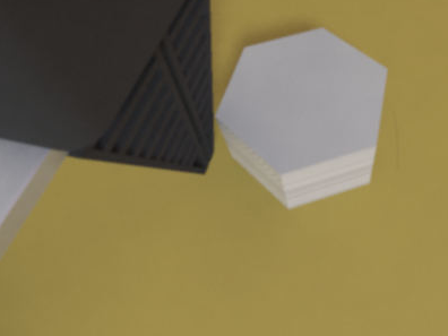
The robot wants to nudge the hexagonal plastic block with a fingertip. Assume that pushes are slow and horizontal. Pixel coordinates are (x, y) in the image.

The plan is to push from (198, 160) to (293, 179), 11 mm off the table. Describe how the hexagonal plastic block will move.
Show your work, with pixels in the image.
In the image, it goes mostly right.
The center of mass is at (306, 114). Projected to the push's height, it's at (307, 122).
The push's line passes below the center of mass.
Pushing right, below the center of mass, turns it counterclockwise.
Answer: It slides, and turns counterclockwise by about 30° (seen from above).
